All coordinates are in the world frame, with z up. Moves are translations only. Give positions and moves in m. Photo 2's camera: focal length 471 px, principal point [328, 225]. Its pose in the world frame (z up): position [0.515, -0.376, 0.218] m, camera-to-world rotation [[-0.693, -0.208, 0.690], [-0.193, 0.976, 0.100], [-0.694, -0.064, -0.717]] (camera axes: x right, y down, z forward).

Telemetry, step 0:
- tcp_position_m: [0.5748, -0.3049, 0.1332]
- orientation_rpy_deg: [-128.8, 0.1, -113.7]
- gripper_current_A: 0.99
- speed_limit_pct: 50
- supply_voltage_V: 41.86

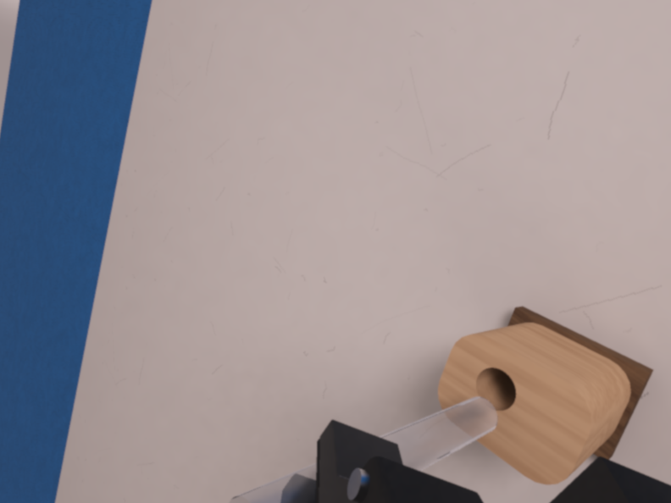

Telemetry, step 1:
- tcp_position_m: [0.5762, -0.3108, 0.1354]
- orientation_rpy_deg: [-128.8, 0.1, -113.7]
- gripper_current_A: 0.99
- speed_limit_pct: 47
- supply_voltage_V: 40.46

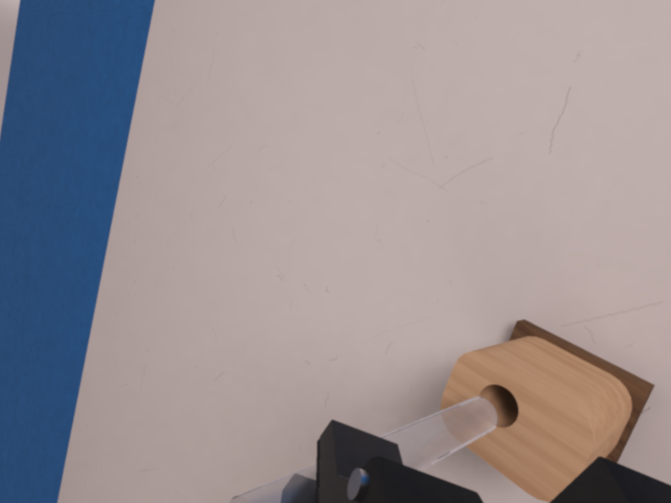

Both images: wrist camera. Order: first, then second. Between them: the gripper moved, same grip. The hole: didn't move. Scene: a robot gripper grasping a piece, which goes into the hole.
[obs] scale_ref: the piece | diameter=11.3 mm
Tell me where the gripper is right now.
[0.5762, -0.3108, 0.1354]
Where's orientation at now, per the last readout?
[-128.8, 0.1, -113.7]
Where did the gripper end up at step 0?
[0.5748, -0.3049, 0.1332]
